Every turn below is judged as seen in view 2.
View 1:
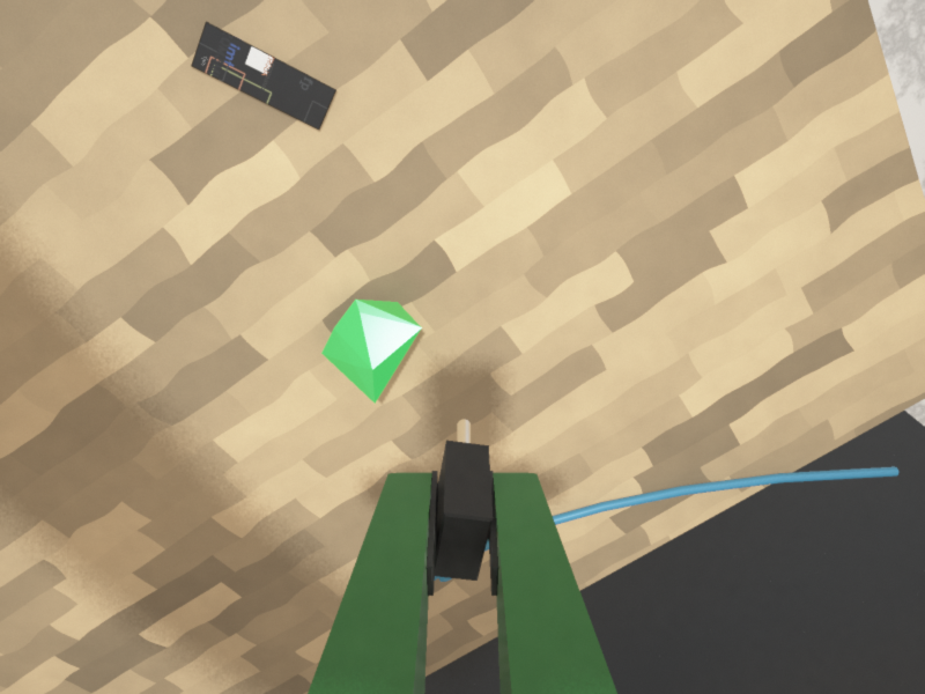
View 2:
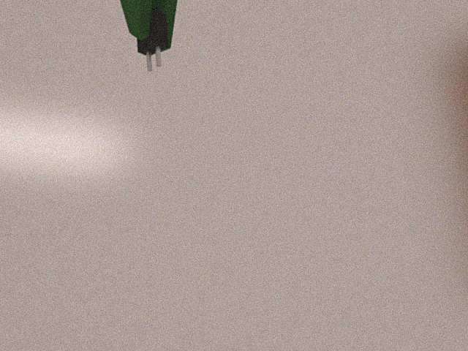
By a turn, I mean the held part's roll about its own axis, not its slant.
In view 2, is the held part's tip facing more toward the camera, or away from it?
toward
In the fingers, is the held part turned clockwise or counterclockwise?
counterclockwise
